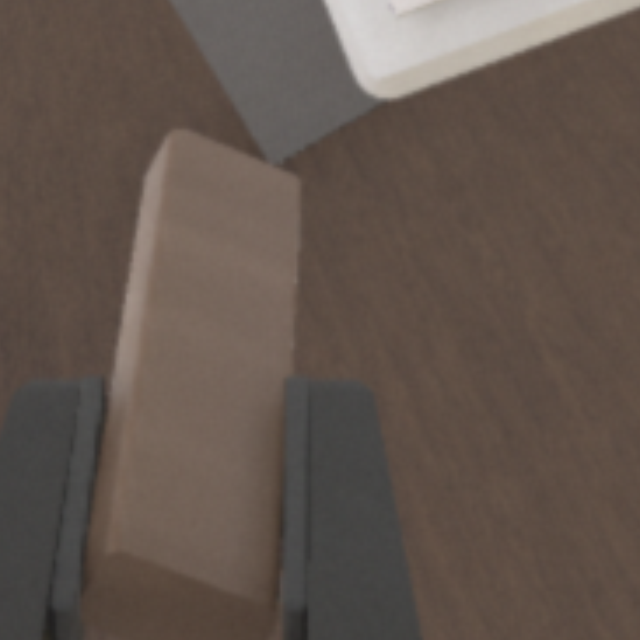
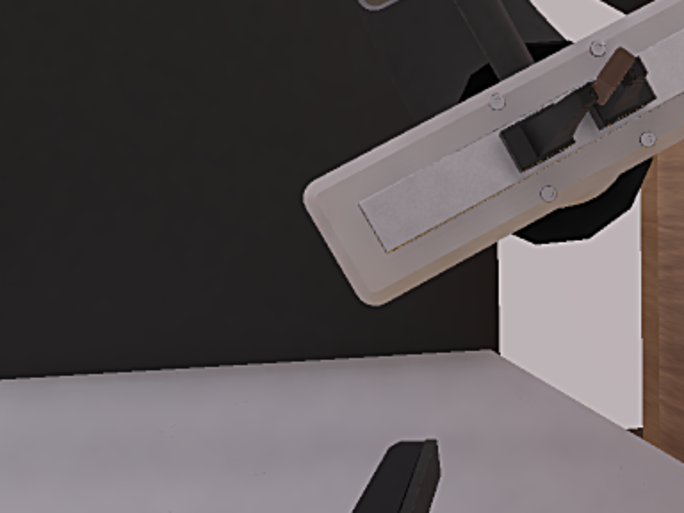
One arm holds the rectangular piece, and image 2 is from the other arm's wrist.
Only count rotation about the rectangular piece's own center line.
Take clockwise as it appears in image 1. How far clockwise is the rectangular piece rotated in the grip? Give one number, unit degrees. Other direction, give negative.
26

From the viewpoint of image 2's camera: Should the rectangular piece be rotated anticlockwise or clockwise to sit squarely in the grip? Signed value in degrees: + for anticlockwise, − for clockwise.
-26

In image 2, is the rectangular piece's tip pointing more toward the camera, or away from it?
Toward

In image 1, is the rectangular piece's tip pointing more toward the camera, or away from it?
Away

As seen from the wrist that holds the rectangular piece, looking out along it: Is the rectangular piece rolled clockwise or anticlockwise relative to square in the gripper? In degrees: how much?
26° clockwise
